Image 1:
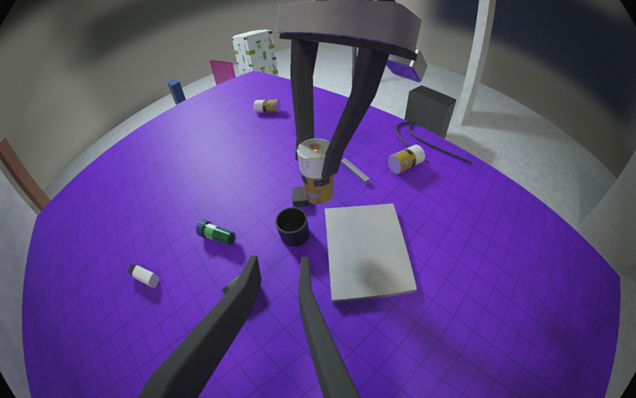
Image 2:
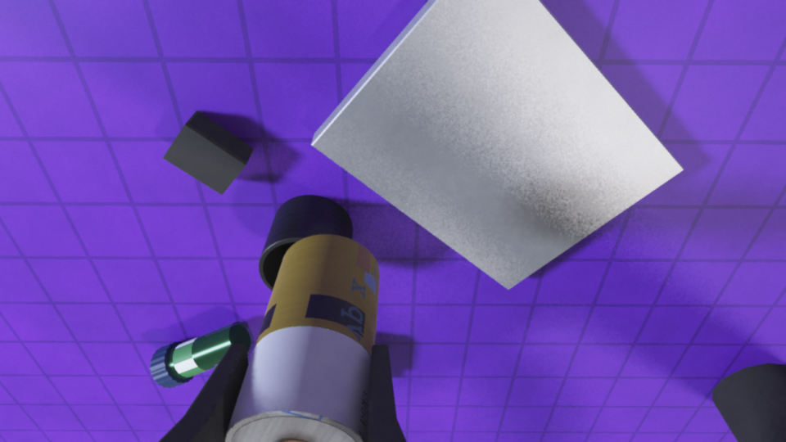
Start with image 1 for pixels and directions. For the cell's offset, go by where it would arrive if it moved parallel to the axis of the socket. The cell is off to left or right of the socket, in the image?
Right
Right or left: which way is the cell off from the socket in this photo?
It's off to the right.
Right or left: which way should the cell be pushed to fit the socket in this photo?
It should be pushed to the left.
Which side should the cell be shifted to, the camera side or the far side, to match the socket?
The camera side, 3 mm.
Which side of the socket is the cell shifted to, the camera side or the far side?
The far side, 3 mm.
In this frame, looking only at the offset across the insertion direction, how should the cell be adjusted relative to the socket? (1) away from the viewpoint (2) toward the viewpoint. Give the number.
2
